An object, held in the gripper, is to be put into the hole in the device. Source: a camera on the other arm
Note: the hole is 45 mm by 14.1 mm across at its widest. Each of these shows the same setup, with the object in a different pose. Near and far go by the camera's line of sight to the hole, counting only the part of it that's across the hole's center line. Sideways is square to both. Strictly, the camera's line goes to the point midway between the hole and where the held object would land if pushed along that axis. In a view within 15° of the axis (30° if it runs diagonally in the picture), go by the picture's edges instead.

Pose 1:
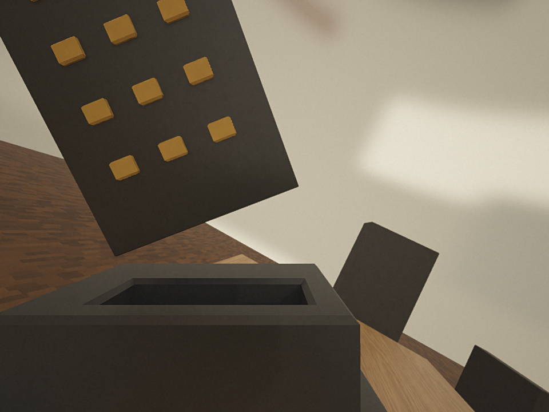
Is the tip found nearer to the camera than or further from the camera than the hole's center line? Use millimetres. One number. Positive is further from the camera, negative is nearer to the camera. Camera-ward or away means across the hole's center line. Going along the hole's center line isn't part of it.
2.5
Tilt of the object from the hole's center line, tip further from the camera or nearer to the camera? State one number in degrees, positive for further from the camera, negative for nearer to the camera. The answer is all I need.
4
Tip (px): x=212, y=216
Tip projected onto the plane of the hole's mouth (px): x=212, y=285

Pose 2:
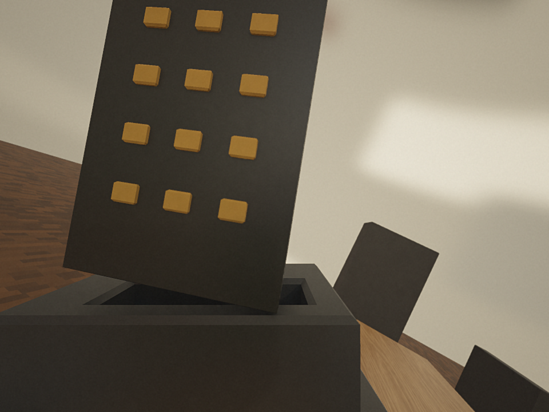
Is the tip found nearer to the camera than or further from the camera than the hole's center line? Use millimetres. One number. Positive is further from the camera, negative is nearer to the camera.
-2.3
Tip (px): x=180, y=279
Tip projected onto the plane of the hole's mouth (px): x=180, y=296

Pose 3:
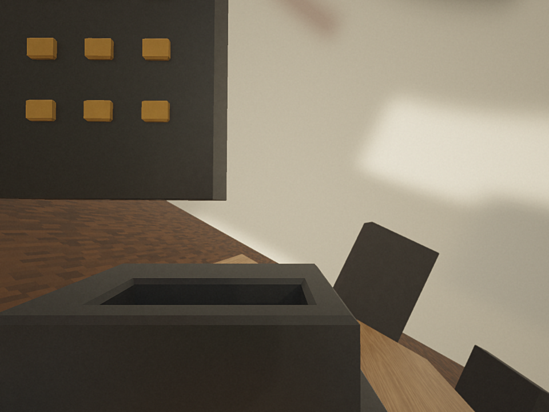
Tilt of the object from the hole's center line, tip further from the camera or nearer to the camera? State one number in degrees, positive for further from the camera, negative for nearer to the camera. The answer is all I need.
0
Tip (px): x=121, y=199
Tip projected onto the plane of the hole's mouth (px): x=121, y=296

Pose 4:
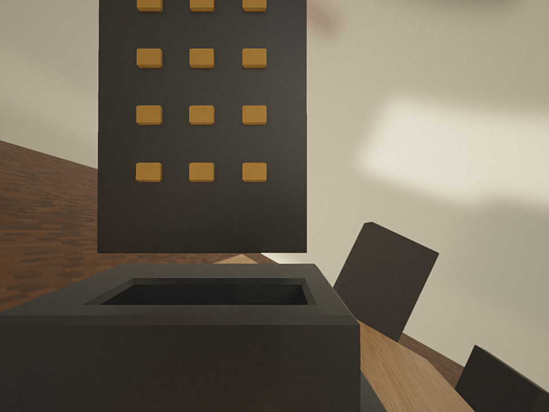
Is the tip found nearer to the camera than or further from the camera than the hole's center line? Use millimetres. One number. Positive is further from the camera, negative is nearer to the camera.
0.0
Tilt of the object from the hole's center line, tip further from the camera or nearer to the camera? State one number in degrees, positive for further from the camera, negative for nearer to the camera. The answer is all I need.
0
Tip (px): x=210, y=247
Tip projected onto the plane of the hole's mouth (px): x=210, y=289

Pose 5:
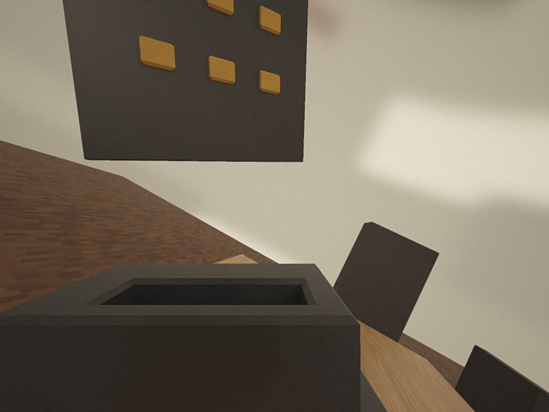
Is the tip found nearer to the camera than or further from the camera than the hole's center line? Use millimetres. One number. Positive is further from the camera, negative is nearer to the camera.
-2.9
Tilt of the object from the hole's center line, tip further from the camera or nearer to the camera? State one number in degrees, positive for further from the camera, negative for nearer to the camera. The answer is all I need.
10
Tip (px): x=212, y=161
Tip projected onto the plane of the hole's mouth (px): x=211, y=294
